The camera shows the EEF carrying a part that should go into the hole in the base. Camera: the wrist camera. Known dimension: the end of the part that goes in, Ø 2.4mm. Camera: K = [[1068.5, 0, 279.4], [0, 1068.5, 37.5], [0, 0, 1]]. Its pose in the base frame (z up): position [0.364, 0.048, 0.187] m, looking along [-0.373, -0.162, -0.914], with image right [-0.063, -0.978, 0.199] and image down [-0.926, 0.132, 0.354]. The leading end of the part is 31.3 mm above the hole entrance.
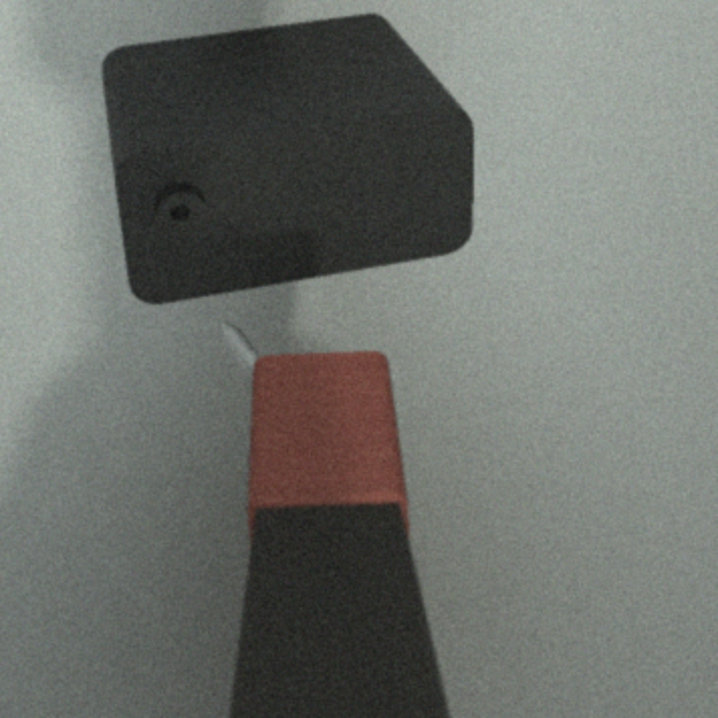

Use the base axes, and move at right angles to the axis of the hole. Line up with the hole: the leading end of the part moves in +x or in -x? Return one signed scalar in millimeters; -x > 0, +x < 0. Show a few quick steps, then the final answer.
Move right ≈ -2.1 mm, along [0.11, -0.99, 0.00]
Move away from the camera ≈ 2.5 mm, along [-0.99, -0.11, 0.00]
x: -2.1 × 0.11 + 2.5 × -0.99 = -2.7 mm
Final answer: 2.7
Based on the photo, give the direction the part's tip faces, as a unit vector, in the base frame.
[-0.07, 0.21, -0.98]
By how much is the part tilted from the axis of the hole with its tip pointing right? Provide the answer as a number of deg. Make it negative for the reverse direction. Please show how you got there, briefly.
Tip at (223, 322)
10 mm back along its center line: (253, 364)
If it were straight, that would be at (236, 374)
The difference has a component of 18.9 px right
At about 8.8 px/mm, that's 18.9 / 8.8 = 2.1 mm
Its rear end leans asin(2.1 / 10) = 12° that way, so its tip points left
Final answer: -12
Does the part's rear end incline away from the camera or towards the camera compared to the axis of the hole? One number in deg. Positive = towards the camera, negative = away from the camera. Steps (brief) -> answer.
Tip at (223, 322)
10 mm back along its center line: (253, 364)
If it were straight, that would be at (236, 374)
The difference has a component of 3.6 px towards the camera
At about 7.05 px/mm, that's 3.6 / 7.05 = 0.5 mm
Its rear end leans asin(0.5 / 10) = 3° that way, so its tip points away from the camera
Final answer: 3
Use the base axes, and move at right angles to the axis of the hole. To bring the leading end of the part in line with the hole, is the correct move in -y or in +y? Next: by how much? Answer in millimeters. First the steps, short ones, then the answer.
Move right ≈ -2.1 mm, along [0.11, -0.99, 0.00]
Move away from the camera ≈ 2.5 mm, along [-0.99, -0.11, 0.00]
y: -2.1 × -0.99 + 2.5 × -0.11 = 1.8 mm
Final answer: +y, 1.8 mm
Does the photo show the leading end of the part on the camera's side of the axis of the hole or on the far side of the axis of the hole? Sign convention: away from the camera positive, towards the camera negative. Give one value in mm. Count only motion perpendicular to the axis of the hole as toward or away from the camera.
-2.5
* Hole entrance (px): (181, 214)
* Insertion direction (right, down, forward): [-0.20, -0.35, 0.91]
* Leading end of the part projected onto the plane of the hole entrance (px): (192, 197)
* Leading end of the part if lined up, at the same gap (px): (210, 342)
